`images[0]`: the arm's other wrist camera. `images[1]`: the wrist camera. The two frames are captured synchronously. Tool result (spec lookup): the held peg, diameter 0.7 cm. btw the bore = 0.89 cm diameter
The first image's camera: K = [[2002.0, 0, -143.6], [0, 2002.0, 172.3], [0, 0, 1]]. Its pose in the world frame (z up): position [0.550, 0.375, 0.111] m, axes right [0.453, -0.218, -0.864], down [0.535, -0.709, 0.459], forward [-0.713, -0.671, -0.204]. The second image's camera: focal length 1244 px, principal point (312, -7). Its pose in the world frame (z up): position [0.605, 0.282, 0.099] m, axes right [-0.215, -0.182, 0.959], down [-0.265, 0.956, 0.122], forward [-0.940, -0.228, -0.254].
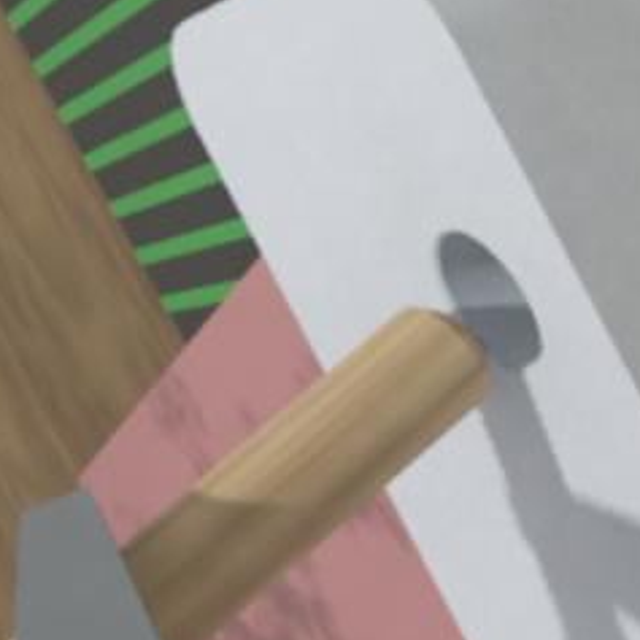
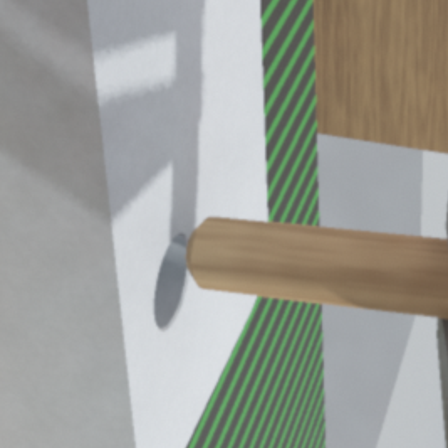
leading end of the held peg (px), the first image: (457, 341)
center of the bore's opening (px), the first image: (485, 301)
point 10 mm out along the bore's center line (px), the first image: (344, 384)
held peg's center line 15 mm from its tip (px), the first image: (273, 499)
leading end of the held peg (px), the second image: (196, 251)
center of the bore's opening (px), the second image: (172, 281)
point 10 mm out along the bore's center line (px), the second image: (271, 301)
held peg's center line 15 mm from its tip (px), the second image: (341, 267)
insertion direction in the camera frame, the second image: [-0.96, -0.12, 0.25]
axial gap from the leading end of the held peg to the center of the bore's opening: 0.15 cm
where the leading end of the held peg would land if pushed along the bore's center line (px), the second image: (182, 248)
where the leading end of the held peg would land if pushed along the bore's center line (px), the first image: (477, 329)

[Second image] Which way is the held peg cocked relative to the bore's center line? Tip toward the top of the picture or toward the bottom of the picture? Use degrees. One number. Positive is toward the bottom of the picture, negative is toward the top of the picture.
4

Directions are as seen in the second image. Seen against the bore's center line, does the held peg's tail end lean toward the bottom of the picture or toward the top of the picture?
up

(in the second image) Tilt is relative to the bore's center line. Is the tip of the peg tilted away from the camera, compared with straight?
Yes

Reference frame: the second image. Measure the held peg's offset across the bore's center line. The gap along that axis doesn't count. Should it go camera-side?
Yes.

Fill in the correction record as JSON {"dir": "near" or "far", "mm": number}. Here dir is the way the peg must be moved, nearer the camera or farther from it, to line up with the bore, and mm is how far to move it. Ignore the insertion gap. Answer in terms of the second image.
{"dir": "near", "mm": 0.8}
